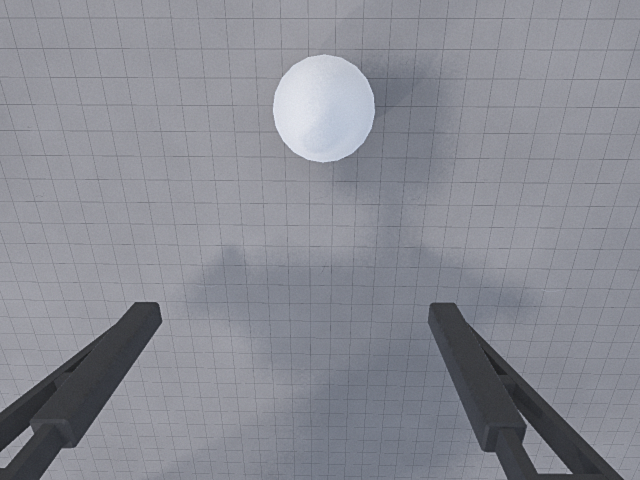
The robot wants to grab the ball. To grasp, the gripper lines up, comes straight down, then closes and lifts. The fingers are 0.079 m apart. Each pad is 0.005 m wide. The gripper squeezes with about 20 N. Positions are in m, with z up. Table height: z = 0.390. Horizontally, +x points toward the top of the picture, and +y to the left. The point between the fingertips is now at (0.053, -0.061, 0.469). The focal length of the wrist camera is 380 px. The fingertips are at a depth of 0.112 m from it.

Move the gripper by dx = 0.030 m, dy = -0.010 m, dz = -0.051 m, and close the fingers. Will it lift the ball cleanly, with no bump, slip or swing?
No

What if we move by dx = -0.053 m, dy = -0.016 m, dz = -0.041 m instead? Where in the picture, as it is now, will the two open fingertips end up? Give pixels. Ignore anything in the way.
(252, 362) and (428, 363)

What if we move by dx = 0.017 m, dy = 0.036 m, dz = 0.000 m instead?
(25, 261) and (304, 261)
